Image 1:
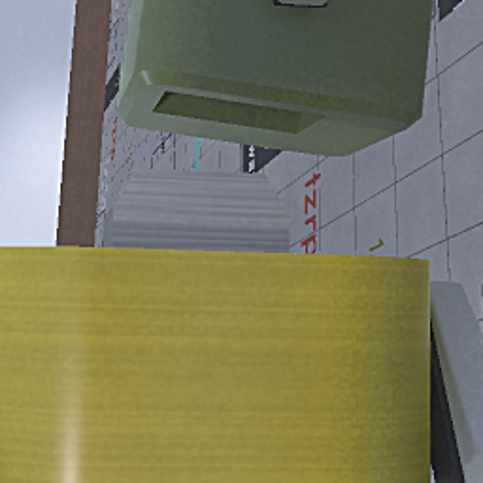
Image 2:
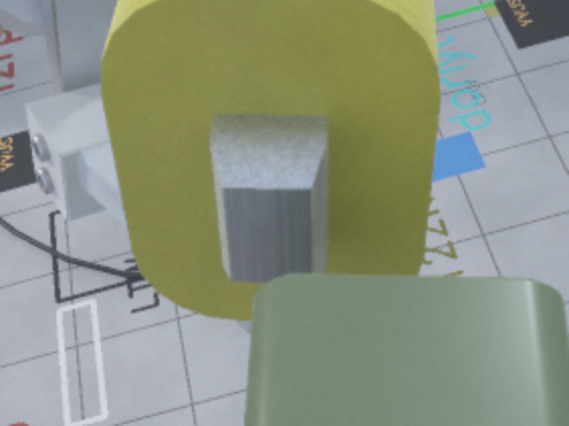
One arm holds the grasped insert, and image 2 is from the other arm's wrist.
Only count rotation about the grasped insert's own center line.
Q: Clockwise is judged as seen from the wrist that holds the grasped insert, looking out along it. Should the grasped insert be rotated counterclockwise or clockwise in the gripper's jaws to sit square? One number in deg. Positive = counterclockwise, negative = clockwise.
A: +6
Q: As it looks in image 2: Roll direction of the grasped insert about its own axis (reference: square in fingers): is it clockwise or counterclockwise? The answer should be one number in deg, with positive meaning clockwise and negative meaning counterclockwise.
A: -6
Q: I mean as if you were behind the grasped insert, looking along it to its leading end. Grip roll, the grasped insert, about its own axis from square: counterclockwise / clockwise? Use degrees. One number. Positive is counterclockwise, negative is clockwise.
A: -6
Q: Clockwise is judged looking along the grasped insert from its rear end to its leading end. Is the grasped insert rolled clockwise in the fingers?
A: Yes
